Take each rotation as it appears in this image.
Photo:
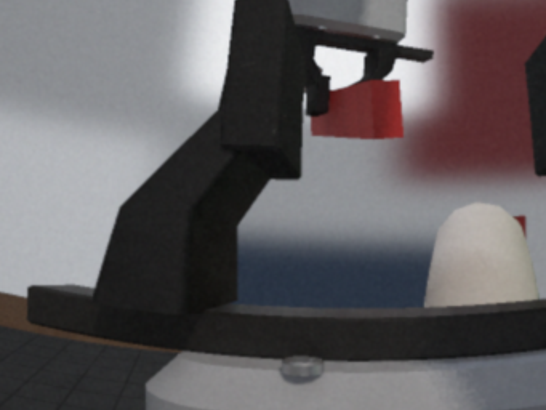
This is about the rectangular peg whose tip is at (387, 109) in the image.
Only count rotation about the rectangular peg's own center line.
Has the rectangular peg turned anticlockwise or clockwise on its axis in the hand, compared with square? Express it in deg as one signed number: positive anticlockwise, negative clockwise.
10
